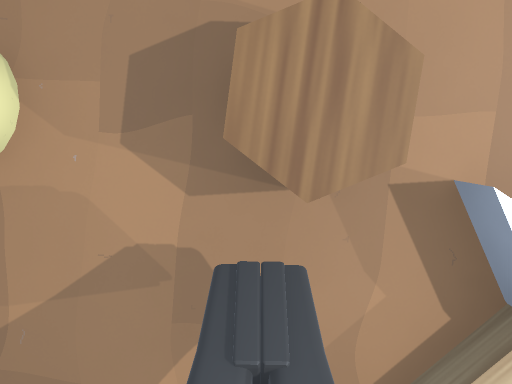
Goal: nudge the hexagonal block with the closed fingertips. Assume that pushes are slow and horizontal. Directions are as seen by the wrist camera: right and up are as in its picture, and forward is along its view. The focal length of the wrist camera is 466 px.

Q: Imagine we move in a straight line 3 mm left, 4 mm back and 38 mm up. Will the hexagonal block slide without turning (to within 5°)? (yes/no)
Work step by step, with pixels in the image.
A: The push goes from [259, 296] to [245, 139].
In the image, it goes mostly up.
The center of mass is at [313, 103]. Projected to the push's height, it's at [317, 100].
The push's line passes left of the center of mass.
Pushing up, left of the center of mass, turns it clockwise.
Answer: no
